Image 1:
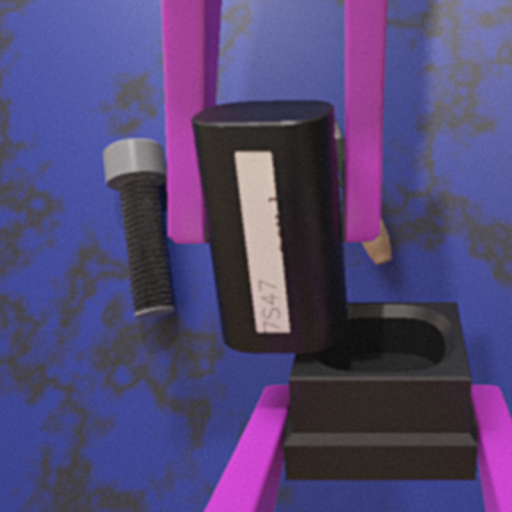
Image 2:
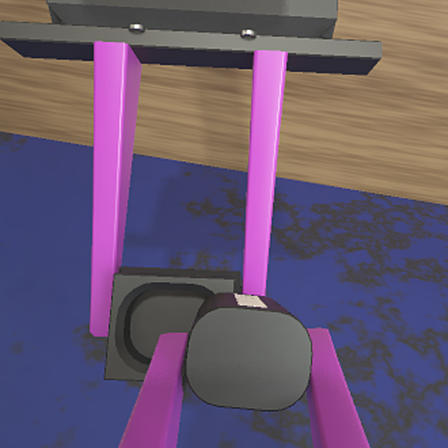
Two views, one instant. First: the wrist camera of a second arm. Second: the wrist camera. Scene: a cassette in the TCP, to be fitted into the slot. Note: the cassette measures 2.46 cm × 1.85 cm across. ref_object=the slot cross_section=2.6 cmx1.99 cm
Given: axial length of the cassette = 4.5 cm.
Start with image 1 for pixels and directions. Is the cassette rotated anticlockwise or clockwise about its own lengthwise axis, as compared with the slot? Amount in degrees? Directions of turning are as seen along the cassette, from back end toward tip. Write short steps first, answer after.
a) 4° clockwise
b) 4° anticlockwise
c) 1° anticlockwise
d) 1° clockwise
Across its tip, its midline runs from (227, 327) to (347, 327)
Matched to the slot, that would run from (226, 329) to (347, 325)
So it's rolled about 4° clockwise
So: a

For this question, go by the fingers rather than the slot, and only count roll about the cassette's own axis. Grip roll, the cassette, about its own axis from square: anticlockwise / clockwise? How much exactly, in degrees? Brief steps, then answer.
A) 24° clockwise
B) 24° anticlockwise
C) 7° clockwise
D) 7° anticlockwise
Across its tip, its midline runs from (227, 327) to (347, 327)
Square in the fingers, that would run from (225, 331) to (347, 323)
So it's rolled about 7° clockwise
So: C

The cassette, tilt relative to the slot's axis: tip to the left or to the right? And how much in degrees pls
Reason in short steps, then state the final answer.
Tip at (287, 327)
30 mm back along its center line: (272, 188)
If it were straight, that would be at (278, 188)
The difference has a component of 5.8 px to the left
At about 5.45 px/mm, that's 5.8 / 5.45 = 1.1 mm
Its back end leans asin(1.1 / 30) = 2° that way, so its tip points to the right
So: right, 2°

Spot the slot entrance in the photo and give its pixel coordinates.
(381, 335)

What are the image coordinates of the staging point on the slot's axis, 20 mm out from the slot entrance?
(380, 246)

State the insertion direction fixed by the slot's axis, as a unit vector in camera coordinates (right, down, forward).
[0.00, 0.95, 0.32]

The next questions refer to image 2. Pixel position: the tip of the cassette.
(241, 329)

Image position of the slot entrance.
(170, 328)

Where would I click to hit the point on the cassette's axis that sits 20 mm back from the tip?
(244, 340)

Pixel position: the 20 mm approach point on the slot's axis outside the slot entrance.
(160, 338)

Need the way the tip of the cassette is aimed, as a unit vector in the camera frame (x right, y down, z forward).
[-0.08, 0.21, 0.97]

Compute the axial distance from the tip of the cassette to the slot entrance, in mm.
2.3 mm

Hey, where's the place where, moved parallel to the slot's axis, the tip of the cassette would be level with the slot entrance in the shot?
(241, 328)

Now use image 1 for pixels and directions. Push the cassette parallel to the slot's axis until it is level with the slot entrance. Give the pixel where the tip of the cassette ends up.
(287, 337)

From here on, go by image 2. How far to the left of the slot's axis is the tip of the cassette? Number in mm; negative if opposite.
-19.0

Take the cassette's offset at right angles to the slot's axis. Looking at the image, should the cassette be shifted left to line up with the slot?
Yes
